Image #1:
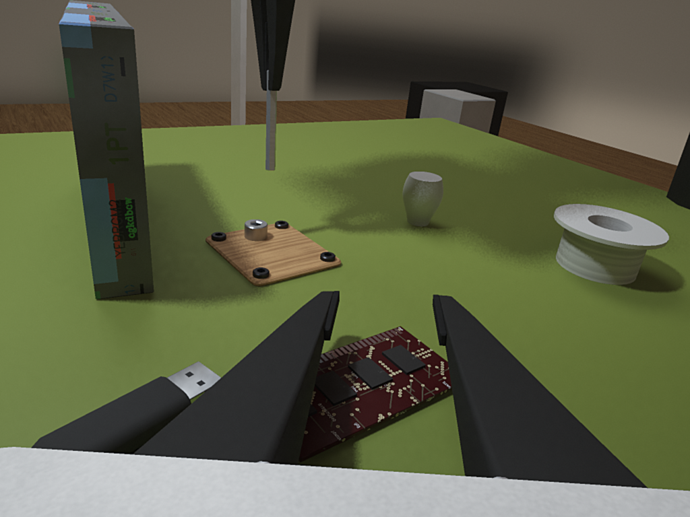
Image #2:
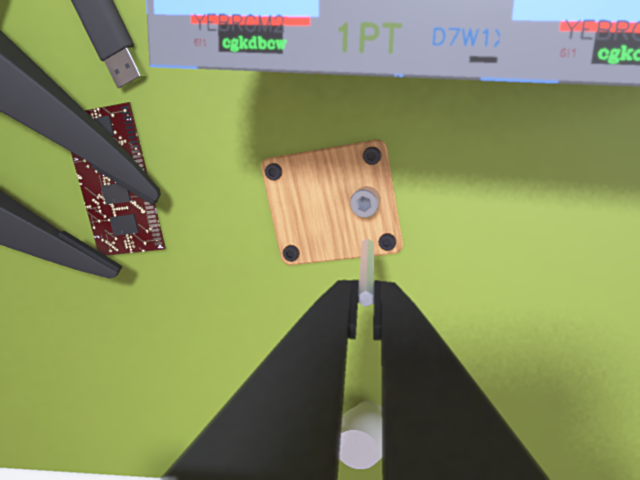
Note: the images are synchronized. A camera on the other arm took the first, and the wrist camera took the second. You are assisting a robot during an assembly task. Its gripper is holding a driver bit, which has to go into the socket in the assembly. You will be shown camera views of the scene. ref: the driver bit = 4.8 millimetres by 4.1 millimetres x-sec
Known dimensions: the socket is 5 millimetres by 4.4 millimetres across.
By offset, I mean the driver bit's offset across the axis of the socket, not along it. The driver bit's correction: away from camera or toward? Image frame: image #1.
Toward the camera.

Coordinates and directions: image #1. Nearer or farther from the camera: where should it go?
nearer

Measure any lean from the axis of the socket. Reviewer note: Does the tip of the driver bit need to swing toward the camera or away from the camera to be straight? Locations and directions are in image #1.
The tip needs to swing 11° away from the camera.

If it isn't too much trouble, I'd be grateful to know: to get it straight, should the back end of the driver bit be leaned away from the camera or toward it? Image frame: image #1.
Toward

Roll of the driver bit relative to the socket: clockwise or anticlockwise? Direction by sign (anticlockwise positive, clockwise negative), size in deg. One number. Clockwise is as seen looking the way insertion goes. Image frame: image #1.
-12

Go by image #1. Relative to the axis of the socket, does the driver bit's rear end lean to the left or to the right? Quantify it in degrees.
Left, 1°

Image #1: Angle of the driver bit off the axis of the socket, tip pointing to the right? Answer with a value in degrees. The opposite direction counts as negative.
+1
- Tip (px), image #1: [270, 170]
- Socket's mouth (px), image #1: [256, 223]
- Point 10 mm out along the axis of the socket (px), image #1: [256, 203]
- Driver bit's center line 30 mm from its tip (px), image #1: [271, 103]
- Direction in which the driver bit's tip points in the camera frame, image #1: [-0.06, 0.96, 0.27]
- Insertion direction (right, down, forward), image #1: [-0.10, 0.89, 0.44]
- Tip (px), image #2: [367, 244]
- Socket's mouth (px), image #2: [363, 204]
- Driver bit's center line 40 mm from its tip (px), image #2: [366, 293]
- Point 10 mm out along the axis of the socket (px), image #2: [358, 210]
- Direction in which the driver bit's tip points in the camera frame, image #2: [0.09, -0.33, 0.94]
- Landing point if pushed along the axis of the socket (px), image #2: [379, 226]
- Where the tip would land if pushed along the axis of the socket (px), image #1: [268, 217]
